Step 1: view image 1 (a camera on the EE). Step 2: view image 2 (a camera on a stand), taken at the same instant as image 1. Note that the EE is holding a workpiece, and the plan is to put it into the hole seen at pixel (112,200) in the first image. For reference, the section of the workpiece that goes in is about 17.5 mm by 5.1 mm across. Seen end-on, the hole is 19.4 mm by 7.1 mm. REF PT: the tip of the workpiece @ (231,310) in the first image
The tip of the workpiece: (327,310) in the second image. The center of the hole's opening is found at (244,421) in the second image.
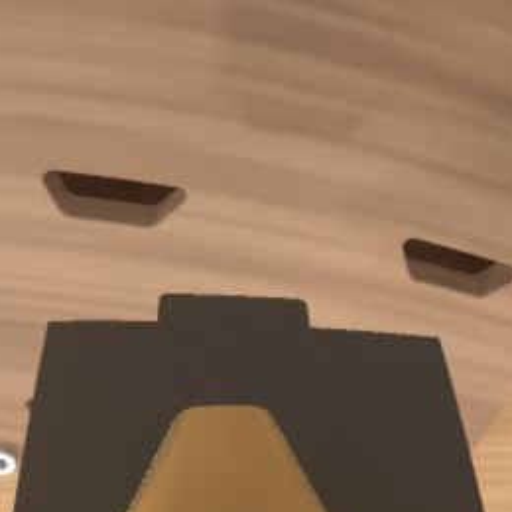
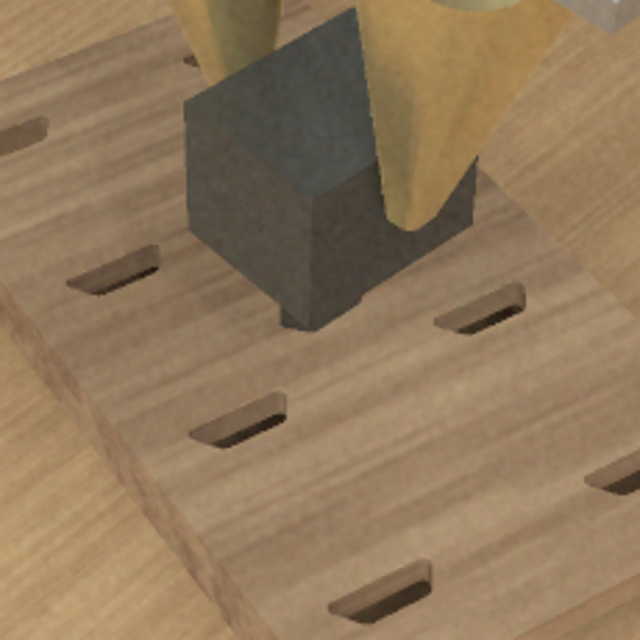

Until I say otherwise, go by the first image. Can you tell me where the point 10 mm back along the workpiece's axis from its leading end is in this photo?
(233,368)

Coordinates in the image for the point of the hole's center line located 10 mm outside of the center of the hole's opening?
(105,240)

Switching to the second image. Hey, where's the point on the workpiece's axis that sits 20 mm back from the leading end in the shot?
(330,225)

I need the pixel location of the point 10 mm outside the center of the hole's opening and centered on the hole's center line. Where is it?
(243,381)

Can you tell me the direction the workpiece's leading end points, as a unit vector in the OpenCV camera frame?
[0.02, 0.71, 0.71]

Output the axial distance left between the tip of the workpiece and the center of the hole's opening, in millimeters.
19.3

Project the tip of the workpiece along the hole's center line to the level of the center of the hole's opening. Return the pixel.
(327,389)

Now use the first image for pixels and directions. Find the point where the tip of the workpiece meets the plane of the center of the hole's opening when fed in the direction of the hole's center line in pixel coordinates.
(228,226)

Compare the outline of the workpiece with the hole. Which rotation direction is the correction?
Clockwise

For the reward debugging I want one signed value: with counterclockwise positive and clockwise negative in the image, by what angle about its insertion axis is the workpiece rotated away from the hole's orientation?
9°

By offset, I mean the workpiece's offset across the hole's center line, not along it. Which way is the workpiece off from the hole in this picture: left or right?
right

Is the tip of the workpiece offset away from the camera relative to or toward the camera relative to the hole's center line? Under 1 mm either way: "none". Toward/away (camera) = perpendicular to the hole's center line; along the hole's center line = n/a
Away

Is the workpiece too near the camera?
No

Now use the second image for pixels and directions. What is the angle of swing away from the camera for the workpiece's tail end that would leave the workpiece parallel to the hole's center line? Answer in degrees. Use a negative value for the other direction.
1
